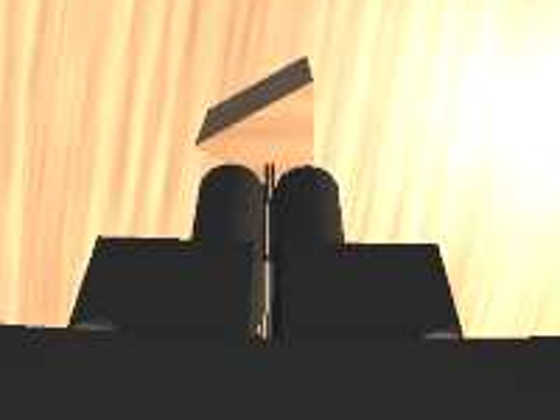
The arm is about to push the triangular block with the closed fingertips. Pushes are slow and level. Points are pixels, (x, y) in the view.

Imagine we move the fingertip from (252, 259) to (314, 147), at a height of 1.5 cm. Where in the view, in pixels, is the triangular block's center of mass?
(273, 125)

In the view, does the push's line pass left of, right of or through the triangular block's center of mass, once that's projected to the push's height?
Right of it

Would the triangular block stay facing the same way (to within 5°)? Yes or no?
No
